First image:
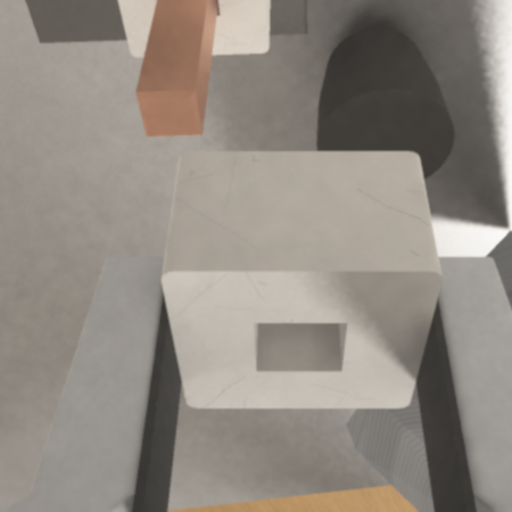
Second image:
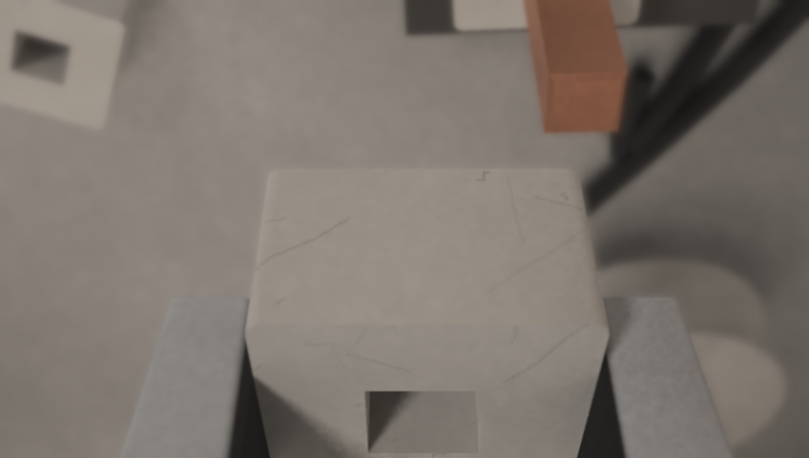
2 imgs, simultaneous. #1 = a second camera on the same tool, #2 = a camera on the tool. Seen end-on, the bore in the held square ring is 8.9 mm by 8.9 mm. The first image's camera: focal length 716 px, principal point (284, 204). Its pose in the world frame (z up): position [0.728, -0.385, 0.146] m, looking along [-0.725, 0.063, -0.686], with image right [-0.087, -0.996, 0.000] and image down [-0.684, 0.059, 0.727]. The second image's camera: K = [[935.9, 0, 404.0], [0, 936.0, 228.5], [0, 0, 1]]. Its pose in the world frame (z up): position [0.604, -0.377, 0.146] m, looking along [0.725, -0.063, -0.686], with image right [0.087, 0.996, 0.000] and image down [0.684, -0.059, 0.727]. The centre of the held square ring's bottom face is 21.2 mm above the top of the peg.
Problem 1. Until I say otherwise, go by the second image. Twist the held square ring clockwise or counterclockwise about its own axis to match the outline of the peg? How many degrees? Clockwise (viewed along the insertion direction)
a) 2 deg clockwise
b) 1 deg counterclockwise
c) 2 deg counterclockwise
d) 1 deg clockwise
c
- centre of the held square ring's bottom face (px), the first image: (297, 229)
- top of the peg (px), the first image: (169, 117)
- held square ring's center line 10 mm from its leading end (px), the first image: (299, 301)
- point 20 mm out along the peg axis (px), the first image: (150, 227)
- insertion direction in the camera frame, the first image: [0.00, -0.73, 0.69]
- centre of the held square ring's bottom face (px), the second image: (421, 268)
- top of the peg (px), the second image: (585, 107)
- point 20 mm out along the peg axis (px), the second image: (615, 251)
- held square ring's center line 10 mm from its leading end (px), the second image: (423, 362)
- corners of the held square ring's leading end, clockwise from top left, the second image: (266, 165), (581, 165), (546, 351), (293, 351)
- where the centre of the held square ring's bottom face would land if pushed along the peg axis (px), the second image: (419, 114)
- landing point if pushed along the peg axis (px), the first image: (295, 111)
